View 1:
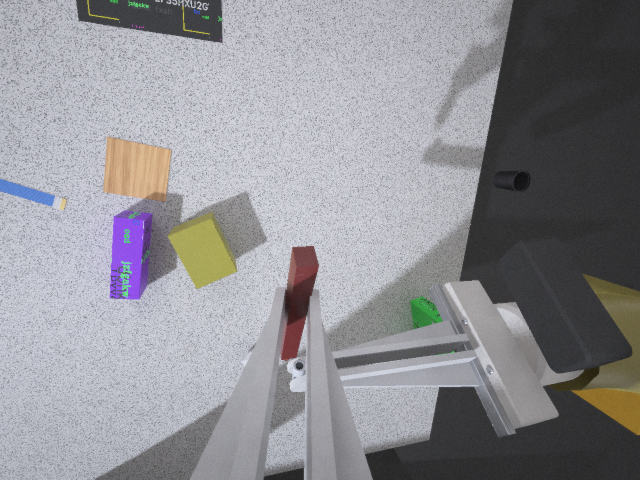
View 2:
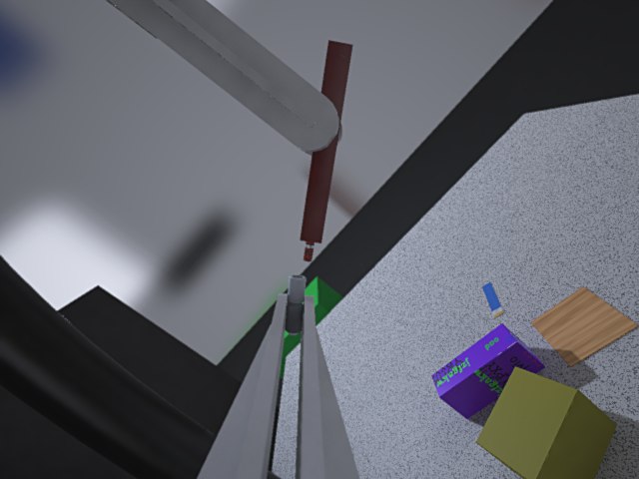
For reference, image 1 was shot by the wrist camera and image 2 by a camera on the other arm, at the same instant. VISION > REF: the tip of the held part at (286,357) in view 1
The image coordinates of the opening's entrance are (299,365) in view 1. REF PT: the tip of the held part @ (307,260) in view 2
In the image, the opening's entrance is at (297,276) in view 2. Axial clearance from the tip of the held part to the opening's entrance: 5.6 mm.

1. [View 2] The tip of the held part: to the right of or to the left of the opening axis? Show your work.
Tip at (307,260), opening at (297,276)
Gap along the axis ≈ 5.6 mm
Pushed straight in, it lands at (306,273)
Its miss has a component of 8.4 px to the right
Scale that way ≈ 2.43 px/mm
Offset = 8.4 / 2.43 = 3.5 mm
=> Right
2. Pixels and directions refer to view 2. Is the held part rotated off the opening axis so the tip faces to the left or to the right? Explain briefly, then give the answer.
Tip at (307,260)
50 mm back along its center line: (325,138)
If it were straight, that would be at (318,138)
The difference has a component of 7.6 px to the right
At about 2.53 px/mm, that's 7.6 / 2.53 = 3.0 mm
Its tail end leans asin(3.0 / 50) = 3° that way, so its tip points to the left
=> Left
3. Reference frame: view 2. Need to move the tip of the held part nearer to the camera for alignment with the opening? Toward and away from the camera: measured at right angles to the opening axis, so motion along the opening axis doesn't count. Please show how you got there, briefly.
View 2: tip at (307,260), opening at (297,276)
View 1: tip at (286,357), opening at (299,365)
Let g be the gap along the axis, d the offset away from view 2's camera, and s the offset to the right in view 2
s ≈ 3.5 mm
In view 2 it looks 7.1 mm out along the axis: 0.97 g + 0.24 d = 7.1
In view 1 it looks -7.6 mm across the axis (right is positive): -0.96 d - 0.28 s = -7.6
Solving: g = 5.6 mm, d = 6.9 mm
=> Yes
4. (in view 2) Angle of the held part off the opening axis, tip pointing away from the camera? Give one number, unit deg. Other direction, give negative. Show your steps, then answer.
If it were straight, the held part would be seen about 79° from end-on
It's seen about 75° from end-on
Its tail end leans 79 - 75 = 4° nearer to the camera, so its tip points further from the camera
=> 4
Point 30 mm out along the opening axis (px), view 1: (302,344)
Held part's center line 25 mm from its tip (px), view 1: (290,335)
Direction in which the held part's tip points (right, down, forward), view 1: [-0.16, 0.68, 0.71]
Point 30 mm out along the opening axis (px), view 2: (303,201)
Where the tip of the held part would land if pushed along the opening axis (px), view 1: (286,361)
